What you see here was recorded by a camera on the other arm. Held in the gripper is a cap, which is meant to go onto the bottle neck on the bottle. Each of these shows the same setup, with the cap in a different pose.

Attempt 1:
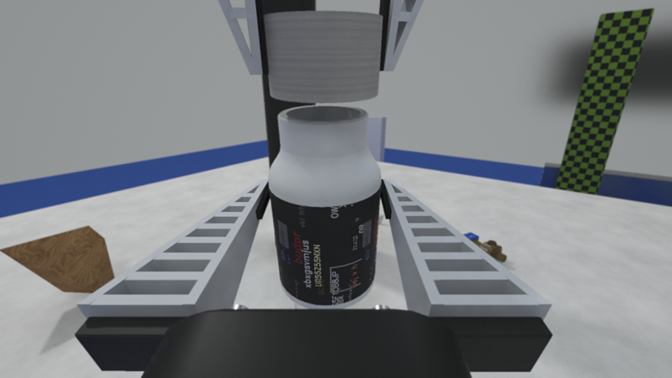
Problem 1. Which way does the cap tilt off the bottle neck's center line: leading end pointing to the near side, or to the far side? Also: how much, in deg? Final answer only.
0°
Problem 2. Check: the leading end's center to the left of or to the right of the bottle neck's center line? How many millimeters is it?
right, 1 mm
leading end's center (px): (324, 93)
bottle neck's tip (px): (323, 112)
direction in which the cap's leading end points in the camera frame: [0.00, 0.90, 0.44]

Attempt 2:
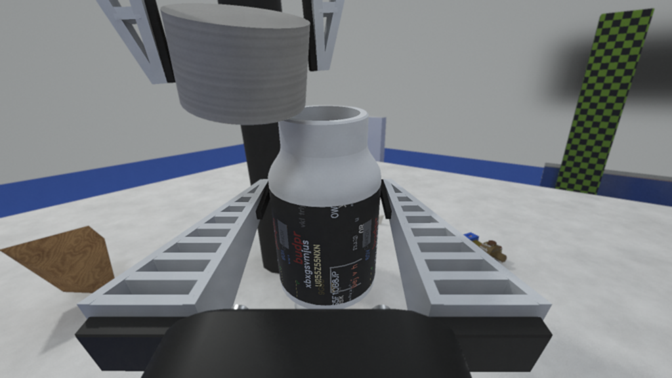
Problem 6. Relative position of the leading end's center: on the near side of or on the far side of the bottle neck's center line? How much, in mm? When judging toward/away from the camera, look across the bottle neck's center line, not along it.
near side, 14 mm
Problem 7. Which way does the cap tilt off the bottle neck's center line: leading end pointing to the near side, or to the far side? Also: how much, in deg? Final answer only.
far side, 12°
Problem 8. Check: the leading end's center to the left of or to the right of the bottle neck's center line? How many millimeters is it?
left, 32 mm
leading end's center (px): (246, 99)
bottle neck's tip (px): (323, 112)
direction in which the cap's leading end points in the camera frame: [-0.12, 0.80, 0.59]

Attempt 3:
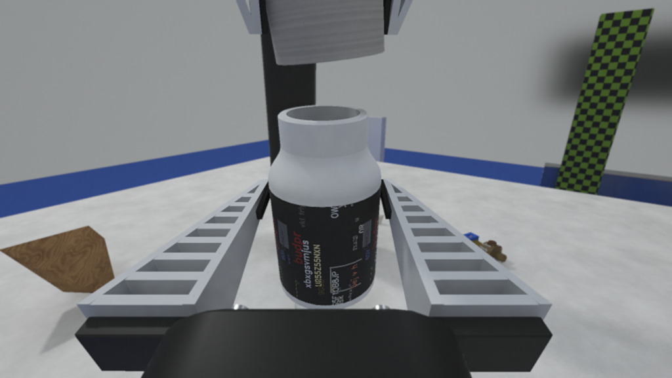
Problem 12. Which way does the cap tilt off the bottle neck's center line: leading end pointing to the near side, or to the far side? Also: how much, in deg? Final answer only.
far side, 2°
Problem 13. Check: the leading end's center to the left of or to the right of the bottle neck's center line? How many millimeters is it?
right, 4 mm
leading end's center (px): (330, 57)
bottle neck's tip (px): (323, 112)
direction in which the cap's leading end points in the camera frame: [0.11, 0.88, 0.47]

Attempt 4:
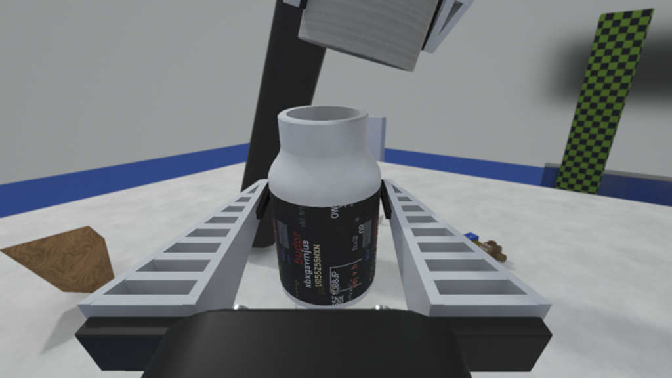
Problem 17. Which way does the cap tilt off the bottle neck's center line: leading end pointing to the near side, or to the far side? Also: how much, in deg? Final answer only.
near side, 2°
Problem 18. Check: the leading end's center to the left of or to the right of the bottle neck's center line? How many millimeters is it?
right, 14 mm
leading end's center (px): (356, 55)
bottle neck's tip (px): (323, 112)
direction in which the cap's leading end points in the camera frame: [-0.26, 0.88, 0.39]

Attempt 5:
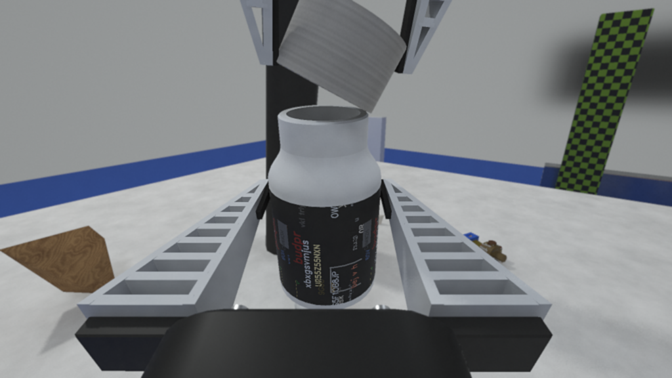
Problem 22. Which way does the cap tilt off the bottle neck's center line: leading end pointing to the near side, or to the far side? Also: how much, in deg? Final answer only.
near side, 6°
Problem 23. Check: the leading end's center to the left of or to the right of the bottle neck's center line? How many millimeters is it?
right, 1 mm
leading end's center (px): (324, 88)
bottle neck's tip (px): (323, 112)
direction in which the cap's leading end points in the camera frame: [-0.46, 0.84, 0.28]

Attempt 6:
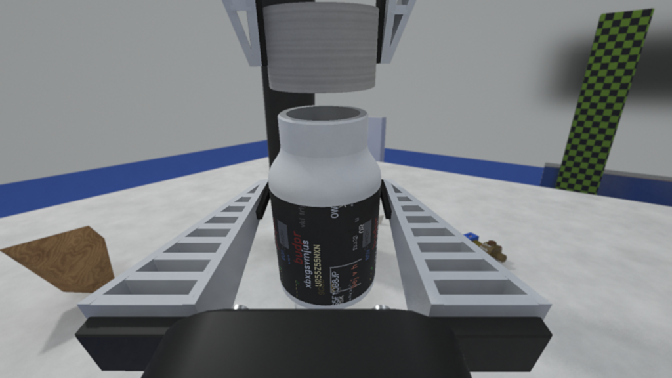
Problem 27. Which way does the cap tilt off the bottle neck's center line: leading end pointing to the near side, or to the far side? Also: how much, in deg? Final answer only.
0°
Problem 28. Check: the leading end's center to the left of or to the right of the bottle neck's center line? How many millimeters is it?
0 mm
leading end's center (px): (322, 86)
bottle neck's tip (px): (323, 112)
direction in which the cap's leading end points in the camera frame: [0.01, 0.90, 0.44]

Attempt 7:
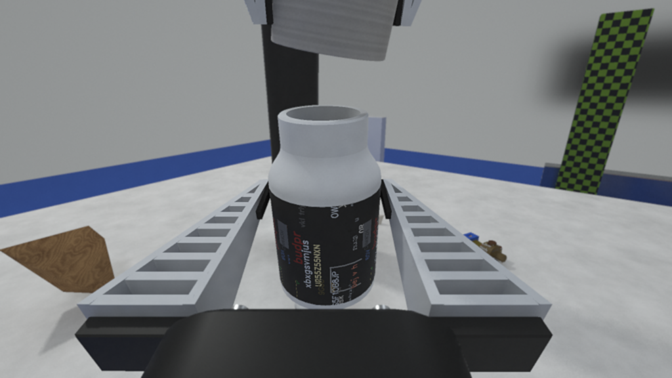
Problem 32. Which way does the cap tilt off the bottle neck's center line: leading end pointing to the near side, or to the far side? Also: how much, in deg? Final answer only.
far side, 4°
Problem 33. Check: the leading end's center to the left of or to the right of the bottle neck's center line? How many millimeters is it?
right, 3 mm
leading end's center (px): (328, 49)
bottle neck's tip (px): (323, 112)
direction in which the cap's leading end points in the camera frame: [-0.16, 0.86, 0.49]

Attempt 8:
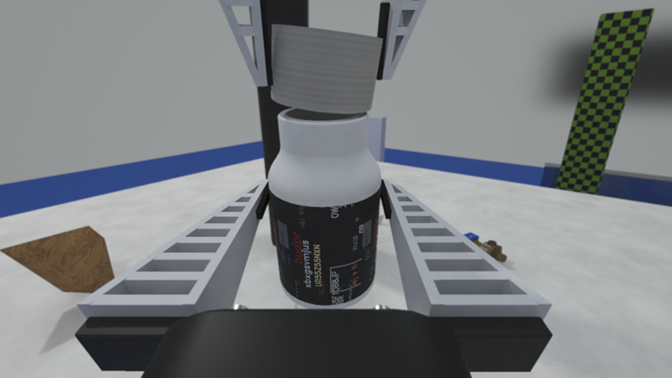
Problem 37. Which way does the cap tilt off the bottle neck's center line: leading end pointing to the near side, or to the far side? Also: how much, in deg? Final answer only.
far side, 1°
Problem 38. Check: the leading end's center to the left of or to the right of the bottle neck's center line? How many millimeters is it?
left, 1 mm
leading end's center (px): (321, 101)
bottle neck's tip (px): (323, 112)
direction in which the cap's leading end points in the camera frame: [-0.11, 0.89, 0.45]
